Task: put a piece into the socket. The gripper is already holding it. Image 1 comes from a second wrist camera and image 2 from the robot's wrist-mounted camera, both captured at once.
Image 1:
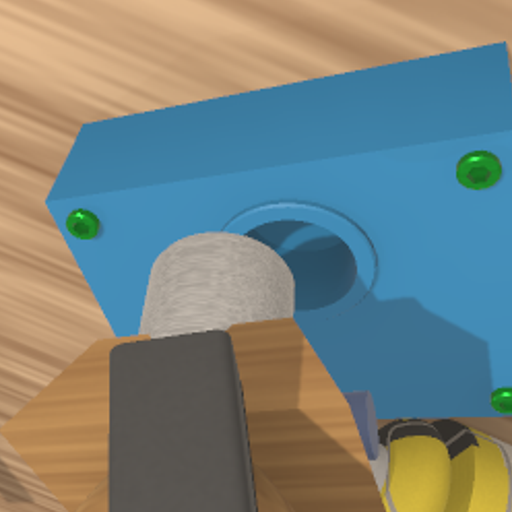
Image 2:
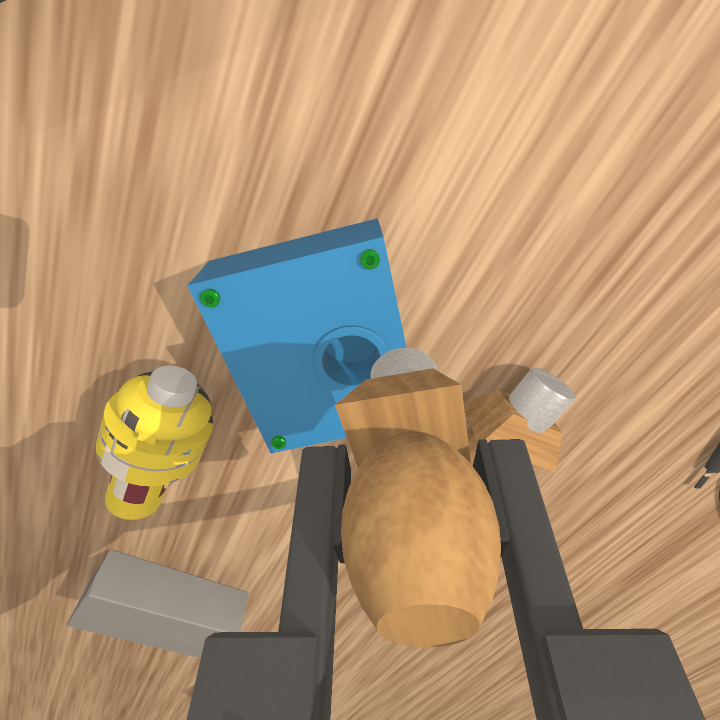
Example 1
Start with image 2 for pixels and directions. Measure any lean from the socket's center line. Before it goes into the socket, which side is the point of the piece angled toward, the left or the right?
It's angled toward the right.

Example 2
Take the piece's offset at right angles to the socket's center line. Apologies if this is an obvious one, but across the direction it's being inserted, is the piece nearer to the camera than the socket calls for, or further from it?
nearer

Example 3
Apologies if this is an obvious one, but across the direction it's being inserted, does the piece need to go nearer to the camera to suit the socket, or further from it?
further

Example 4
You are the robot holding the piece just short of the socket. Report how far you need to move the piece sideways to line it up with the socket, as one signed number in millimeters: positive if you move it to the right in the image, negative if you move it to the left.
-16.4 mm

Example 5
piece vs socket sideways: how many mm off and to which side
16.4 mm, right

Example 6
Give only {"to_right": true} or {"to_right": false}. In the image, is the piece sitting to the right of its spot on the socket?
{"to_right": true}

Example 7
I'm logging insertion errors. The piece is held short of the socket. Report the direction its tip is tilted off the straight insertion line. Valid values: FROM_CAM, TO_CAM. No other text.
TO_CAM
